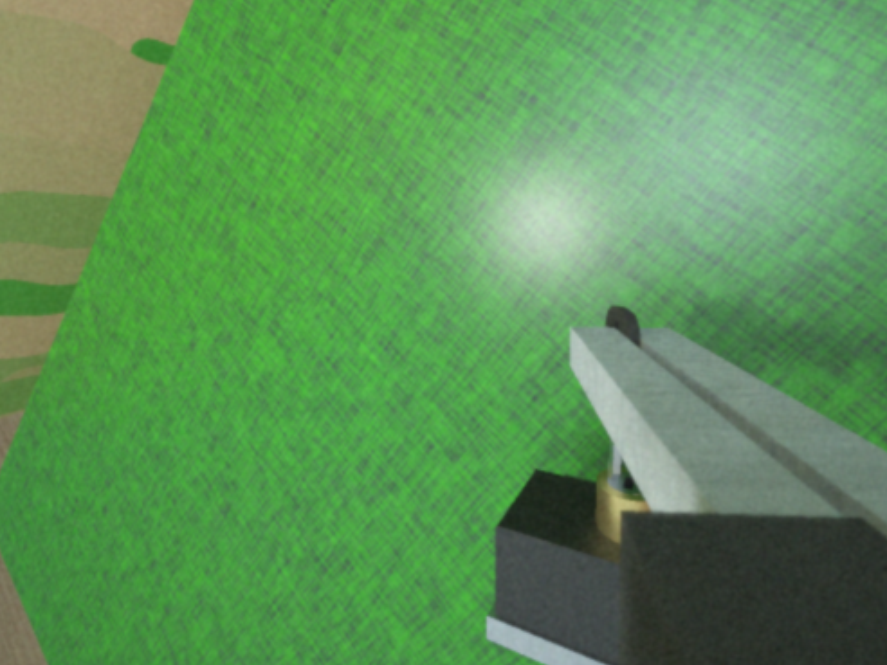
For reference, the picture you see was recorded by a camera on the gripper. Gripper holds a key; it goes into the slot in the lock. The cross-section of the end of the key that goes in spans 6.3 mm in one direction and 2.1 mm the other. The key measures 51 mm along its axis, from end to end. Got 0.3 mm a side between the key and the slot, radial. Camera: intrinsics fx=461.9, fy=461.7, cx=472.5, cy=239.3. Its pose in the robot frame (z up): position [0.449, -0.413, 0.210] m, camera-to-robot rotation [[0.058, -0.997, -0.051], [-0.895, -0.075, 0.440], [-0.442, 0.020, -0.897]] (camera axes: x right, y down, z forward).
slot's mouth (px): [628, 483]
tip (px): [612, 478]
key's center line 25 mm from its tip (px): [617, 396]
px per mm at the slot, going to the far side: 1.8
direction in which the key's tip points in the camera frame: [-0.05, 1.00, 0.03]

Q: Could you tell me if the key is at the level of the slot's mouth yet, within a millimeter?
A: yes
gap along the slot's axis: 0.2 mm
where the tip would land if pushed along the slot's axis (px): [612, 478]
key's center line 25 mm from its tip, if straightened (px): [614, 395]

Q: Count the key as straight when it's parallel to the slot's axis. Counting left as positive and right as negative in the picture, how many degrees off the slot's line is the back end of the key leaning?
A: -2°

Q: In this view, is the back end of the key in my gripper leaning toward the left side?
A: No

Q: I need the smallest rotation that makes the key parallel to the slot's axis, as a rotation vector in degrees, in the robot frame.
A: [0, -1, 2]

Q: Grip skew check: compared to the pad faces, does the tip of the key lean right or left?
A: left

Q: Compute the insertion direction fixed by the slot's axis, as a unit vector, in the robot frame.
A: [-1.00, -0.06, 0.00]

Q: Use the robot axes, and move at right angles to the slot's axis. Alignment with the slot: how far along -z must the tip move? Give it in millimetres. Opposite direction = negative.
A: -0.3

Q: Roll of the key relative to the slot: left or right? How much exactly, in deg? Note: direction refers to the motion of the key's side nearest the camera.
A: Hard to tell from this view: probably between 19 deg right and 56 deg right. A closer look or another angle would help.
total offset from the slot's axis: 4.6 mm
